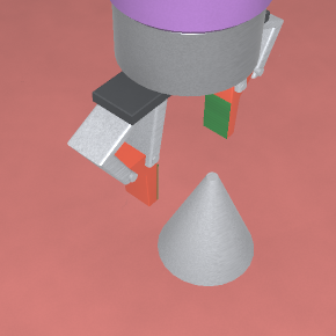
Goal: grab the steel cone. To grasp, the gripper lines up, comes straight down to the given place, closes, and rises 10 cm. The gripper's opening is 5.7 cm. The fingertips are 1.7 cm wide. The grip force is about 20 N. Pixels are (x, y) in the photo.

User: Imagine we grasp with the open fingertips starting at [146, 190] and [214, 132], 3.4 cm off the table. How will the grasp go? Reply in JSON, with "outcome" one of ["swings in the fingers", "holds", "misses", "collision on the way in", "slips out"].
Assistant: {"outcome": "misses"}
